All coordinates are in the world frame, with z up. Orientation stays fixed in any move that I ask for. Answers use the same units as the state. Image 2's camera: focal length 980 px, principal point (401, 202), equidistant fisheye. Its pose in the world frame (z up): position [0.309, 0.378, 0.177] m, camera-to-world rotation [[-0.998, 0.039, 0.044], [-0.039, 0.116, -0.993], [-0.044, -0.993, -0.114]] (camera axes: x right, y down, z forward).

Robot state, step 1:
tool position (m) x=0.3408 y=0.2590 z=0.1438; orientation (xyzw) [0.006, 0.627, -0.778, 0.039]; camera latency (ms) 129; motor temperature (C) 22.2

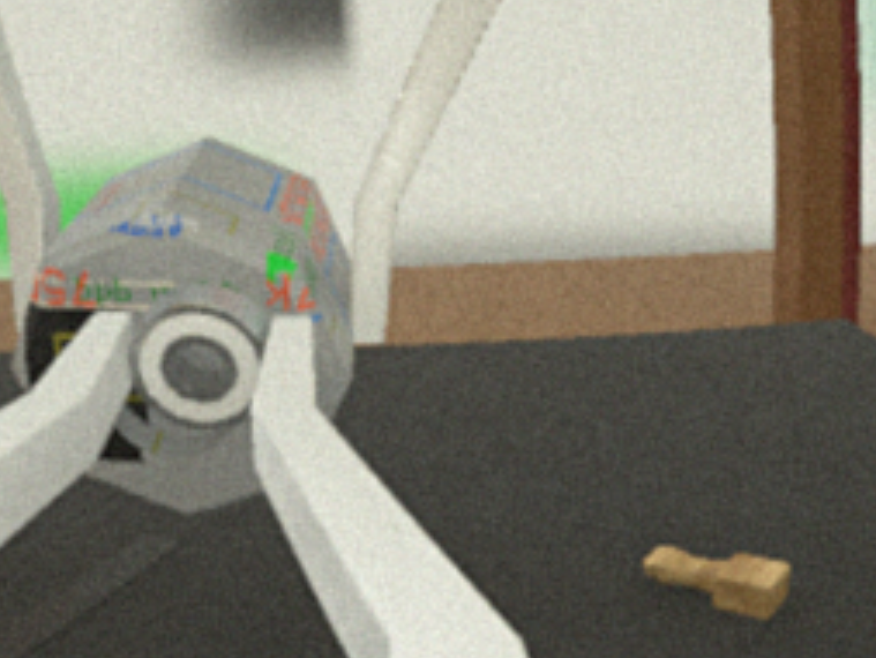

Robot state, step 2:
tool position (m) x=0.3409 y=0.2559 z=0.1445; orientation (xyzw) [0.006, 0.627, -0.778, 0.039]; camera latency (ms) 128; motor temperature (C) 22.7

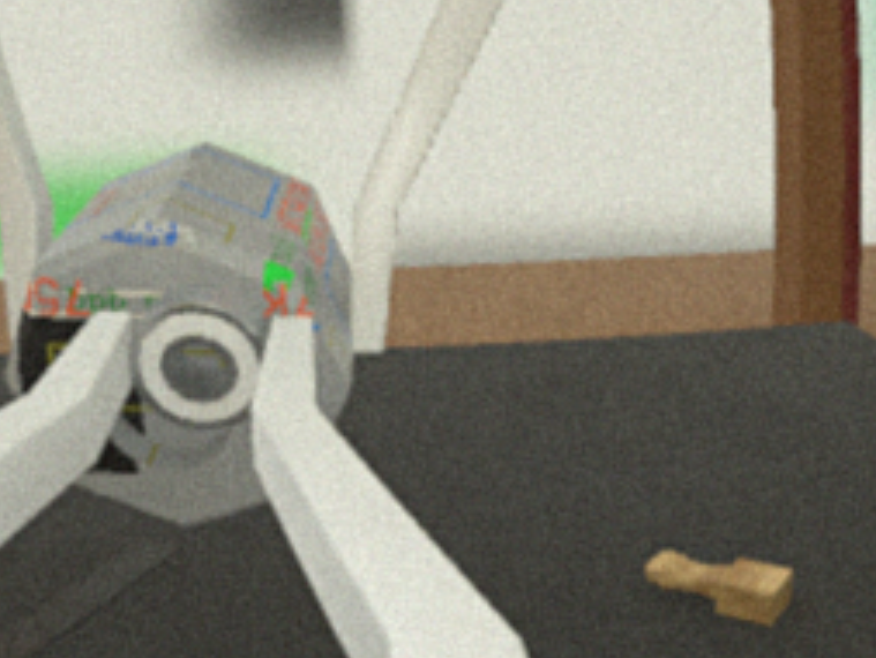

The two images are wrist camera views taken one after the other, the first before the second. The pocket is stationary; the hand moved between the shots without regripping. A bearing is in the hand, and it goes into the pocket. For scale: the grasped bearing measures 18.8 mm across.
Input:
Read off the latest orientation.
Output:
[0.006, 0.627, -0.778, 0.039]
